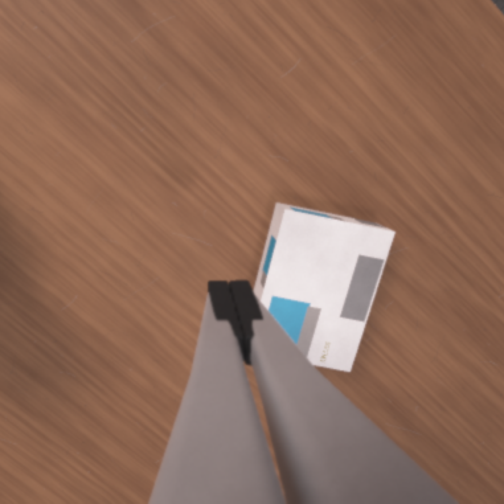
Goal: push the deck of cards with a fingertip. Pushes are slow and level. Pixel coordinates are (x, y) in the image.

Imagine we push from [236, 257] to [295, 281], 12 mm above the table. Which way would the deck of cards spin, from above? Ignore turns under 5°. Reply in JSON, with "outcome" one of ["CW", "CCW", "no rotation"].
{"outcome": "no rotation"}
